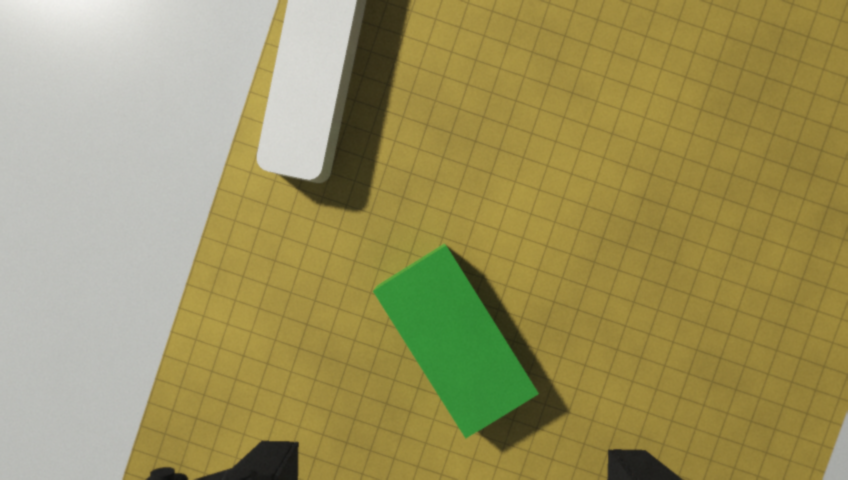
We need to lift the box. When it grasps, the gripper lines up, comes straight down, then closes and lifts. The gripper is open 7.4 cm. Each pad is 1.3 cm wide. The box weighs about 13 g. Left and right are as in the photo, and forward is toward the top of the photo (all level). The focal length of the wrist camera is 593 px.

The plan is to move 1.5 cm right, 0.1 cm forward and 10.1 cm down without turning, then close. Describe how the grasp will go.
It's held firmly, and lifts cleanly.

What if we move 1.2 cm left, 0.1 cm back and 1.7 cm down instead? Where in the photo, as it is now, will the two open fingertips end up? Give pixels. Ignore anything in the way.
(268, 446) and (543, 453)

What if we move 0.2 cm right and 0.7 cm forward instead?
(304, 437) and (613, 445)

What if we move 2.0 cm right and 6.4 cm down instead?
(394, 391) and (607, 396)
